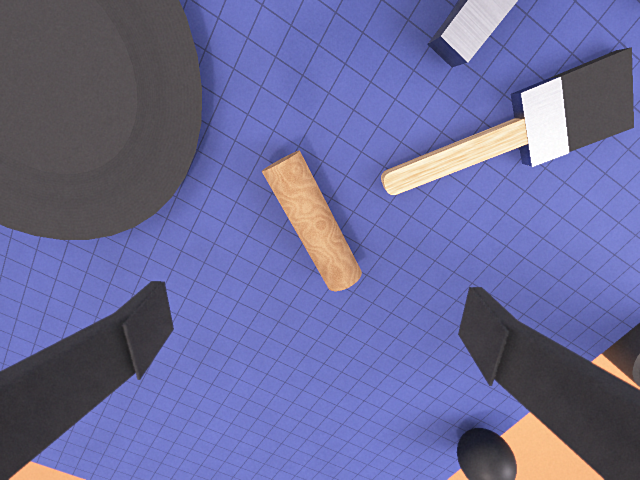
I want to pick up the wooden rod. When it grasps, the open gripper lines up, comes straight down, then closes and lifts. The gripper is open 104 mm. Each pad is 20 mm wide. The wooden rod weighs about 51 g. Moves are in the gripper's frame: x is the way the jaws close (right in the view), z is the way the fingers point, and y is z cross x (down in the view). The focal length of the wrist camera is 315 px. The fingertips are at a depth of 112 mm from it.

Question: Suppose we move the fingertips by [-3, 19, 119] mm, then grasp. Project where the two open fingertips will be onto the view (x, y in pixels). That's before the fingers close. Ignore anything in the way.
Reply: [243, 233] and [386, 236]

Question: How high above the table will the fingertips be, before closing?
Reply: 36 mm

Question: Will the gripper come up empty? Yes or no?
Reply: Yes

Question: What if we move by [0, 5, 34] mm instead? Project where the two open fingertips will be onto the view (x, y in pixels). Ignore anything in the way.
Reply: [204, 272] and [429, 276]

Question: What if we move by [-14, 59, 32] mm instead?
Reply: [188, 364] and [387, 368]

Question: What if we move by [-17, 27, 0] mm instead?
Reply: [137, 363] and [406, 368]

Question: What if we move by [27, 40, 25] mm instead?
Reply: [262, 346] and [480, 350]
